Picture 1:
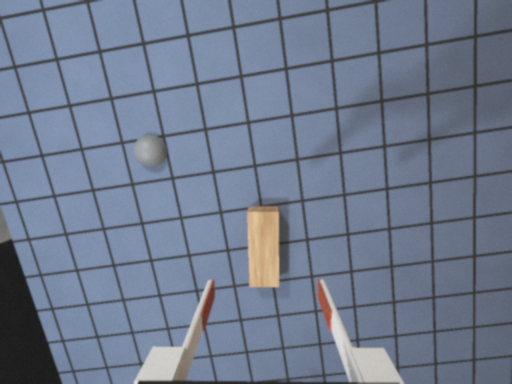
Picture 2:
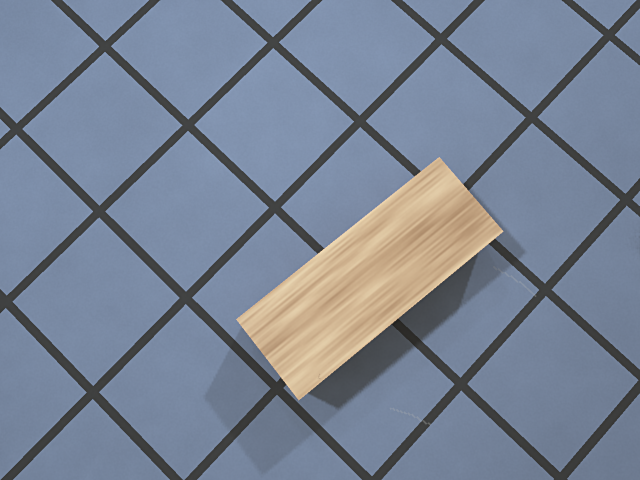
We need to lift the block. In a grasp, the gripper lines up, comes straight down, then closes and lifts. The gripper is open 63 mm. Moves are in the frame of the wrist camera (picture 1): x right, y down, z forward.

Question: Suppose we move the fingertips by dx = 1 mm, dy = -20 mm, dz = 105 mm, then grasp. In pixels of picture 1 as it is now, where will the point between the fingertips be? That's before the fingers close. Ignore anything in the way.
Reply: (262, 230)

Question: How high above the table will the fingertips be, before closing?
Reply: 26 mm

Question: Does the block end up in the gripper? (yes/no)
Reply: no
